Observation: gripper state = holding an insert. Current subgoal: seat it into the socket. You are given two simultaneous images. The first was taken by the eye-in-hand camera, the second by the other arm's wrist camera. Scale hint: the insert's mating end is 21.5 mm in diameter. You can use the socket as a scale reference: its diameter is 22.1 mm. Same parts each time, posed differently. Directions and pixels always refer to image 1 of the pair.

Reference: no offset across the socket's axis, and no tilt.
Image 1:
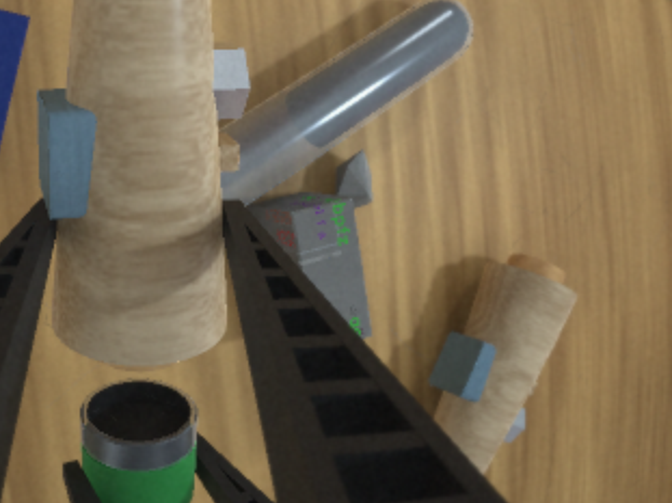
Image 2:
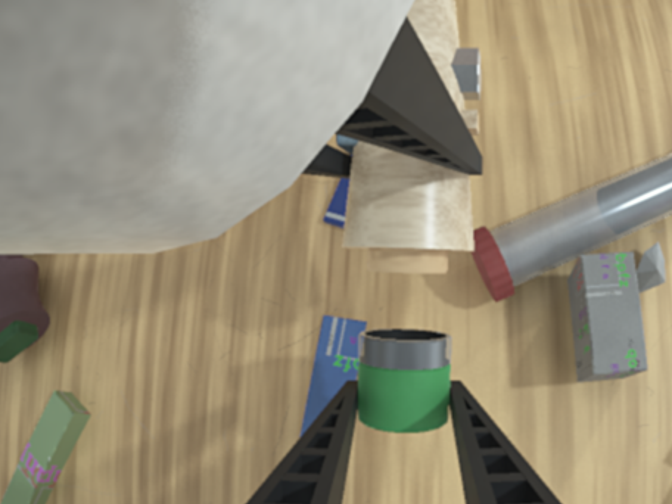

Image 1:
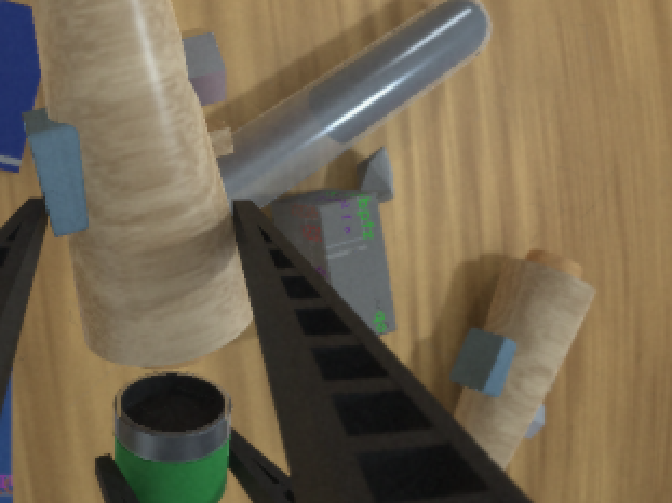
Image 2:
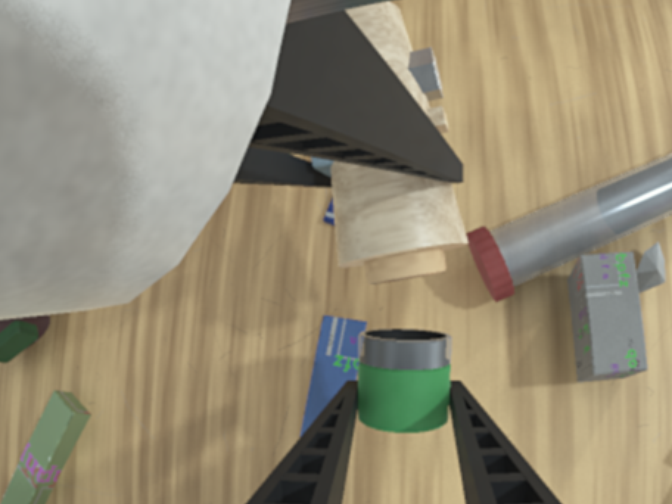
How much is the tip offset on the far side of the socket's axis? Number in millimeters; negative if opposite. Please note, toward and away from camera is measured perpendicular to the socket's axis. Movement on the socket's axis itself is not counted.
0
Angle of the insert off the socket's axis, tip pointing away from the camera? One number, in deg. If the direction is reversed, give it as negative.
+2

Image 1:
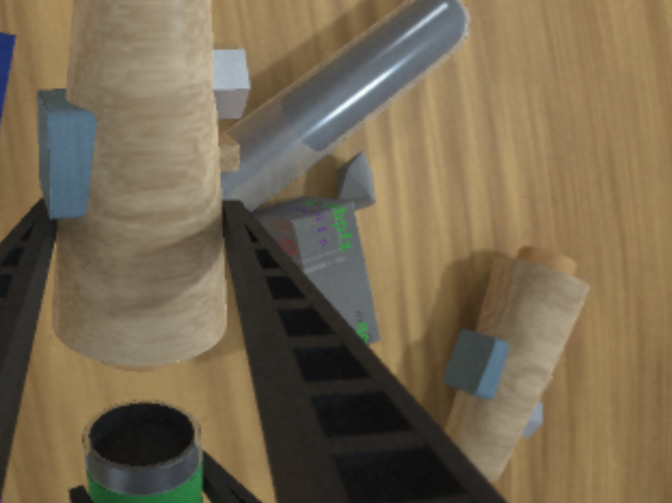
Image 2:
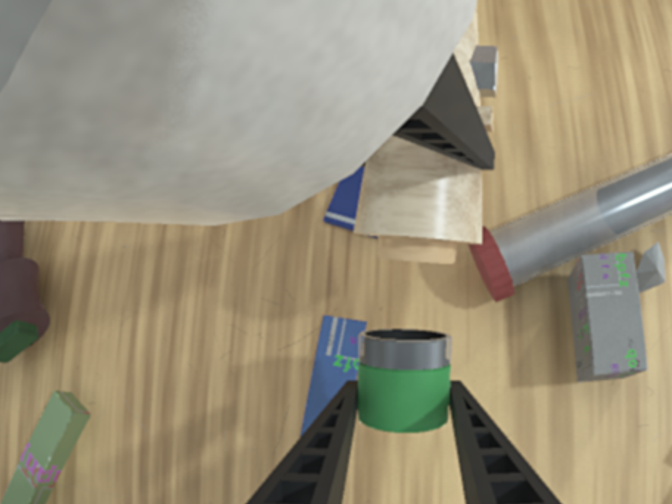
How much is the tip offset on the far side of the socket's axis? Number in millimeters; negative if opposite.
+4
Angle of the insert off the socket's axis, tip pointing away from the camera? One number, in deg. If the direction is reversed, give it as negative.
0

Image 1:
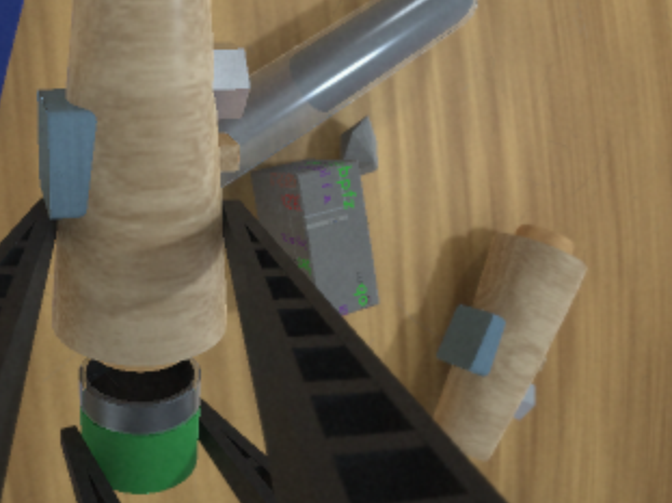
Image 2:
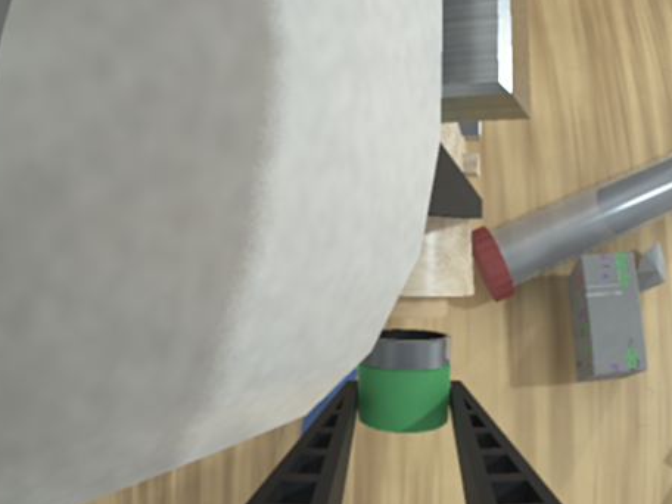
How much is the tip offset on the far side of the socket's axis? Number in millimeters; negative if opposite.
+2
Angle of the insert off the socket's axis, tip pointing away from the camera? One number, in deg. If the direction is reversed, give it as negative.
0

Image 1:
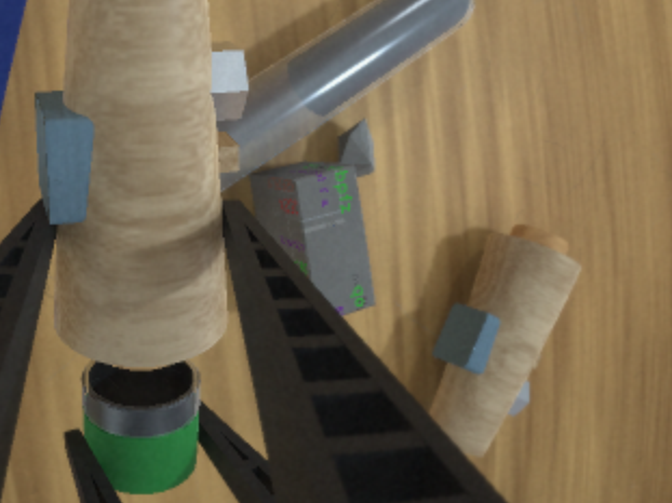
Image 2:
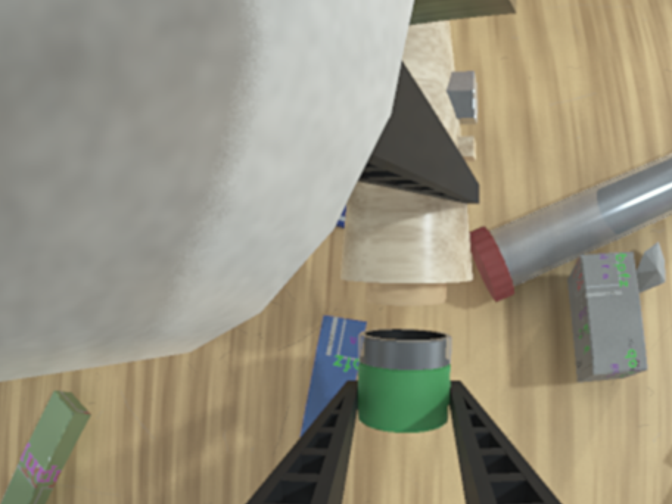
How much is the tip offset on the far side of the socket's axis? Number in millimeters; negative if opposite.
0
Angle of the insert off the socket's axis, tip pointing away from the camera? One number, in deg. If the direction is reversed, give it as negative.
+2
